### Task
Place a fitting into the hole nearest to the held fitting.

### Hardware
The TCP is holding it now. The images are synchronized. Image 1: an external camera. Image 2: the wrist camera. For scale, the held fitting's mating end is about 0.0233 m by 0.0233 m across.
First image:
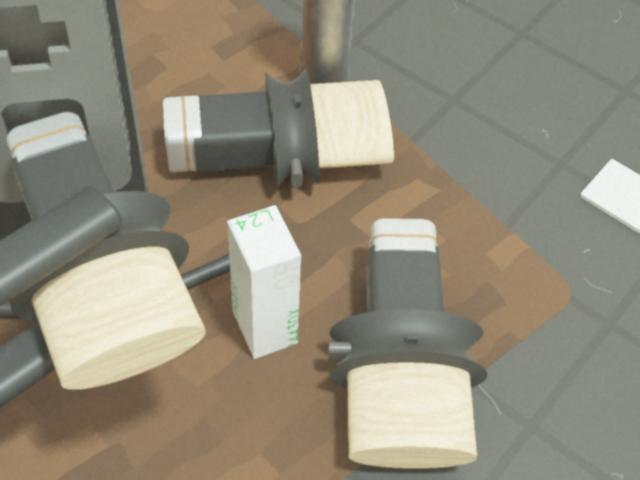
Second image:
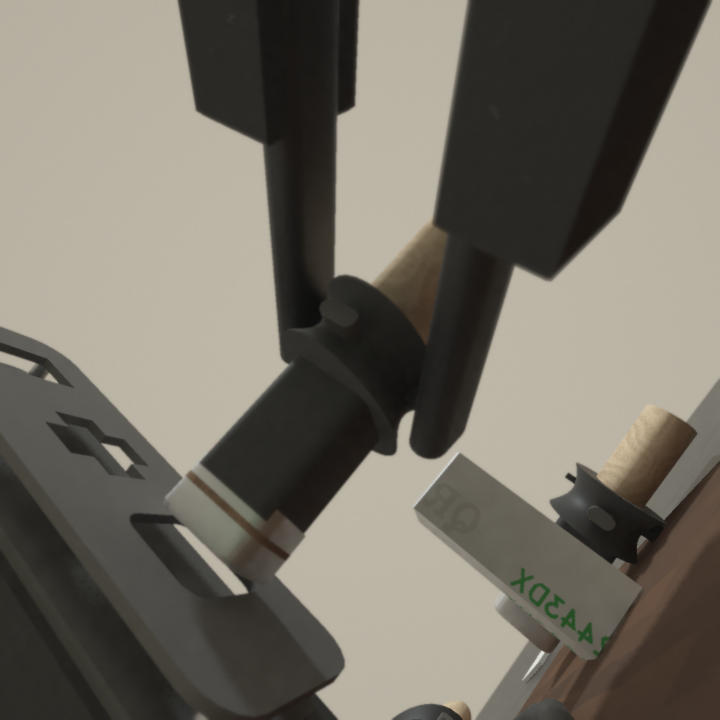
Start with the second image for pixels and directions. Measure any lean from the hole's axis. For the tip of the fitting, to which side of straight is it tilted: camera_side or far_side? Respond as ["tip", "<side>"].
["tip", "camera_side"]
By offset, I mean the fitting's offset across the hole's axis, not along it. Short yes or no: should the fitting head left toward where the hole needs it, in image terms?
Yes
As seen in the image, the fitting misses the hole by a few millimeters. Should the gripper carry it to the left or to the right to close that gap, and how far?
To the left, 2.4 mm
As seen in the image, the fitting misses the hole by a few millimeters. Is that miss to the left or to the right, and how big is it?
To the right, 2.4 mm
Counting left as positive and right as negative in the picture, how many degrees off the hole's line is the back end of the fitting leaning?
-5°
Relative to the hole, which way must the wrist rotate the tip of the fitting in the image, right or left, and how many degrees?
Right, 5 degrees
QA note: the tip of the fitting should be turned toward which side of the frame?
Right
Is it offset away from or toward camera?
Toward
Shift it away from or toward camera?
Away
